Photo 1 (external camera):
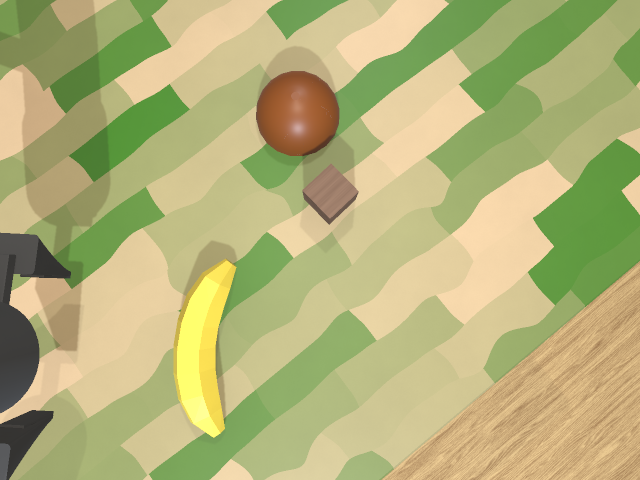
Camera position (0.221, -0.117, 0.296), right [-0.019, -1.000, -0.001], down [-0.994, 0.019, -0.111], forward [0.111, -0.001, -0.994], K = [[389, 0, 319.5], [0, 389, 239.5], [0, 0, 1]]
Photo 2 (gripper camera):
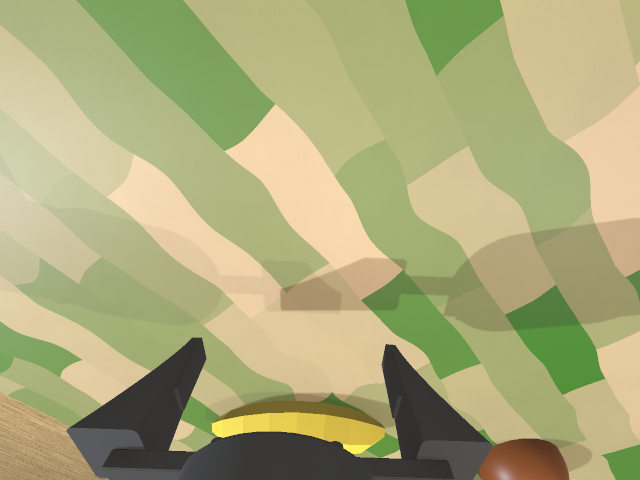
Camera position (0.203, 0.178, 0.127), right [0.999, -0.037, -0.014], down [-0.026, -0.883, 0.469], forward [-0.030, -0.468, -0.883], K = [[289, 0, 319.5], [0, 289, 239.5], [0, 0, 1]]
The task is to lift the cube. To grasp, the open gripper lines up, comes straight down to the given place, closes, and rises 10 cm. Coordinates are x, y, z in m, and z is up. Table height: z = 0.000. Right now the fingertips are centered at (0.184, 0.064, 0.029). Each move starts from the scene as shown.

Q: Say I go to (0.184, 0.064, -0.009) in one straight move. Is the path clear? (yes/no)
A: no

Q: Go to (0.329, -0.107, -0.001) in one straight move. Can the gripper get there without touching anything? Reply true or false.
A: false

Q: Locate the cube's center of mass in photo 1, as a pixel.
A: (330, 195)

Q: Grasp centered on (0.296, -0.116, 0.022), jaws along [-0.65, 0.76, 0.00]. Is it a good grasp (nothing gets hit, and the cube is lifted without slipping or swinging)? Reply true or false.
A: true

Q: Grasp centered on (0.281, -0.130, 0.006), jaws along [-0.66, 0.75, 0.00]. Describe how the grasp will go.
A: It's held firmly, and lifts cleanly.

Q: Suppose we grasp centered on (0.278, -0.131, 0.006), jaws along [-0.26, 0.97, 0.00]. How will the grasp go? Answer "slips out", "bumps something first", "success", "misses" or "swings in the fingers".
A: success
